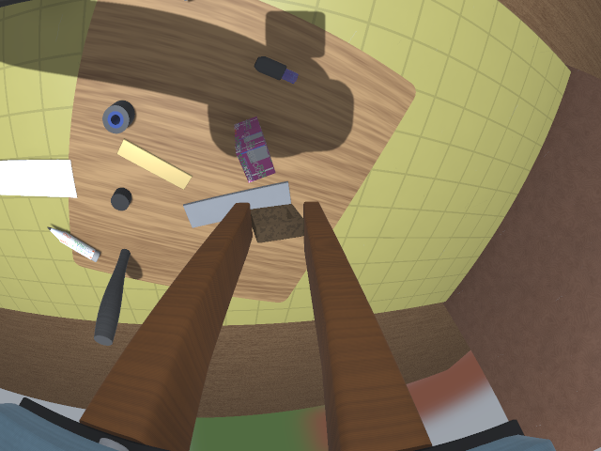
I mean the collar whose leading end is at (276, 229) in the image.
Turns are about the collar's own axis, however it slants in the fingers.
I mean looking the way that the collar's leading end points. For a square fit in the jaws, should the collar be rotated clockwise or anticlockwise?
clockwise
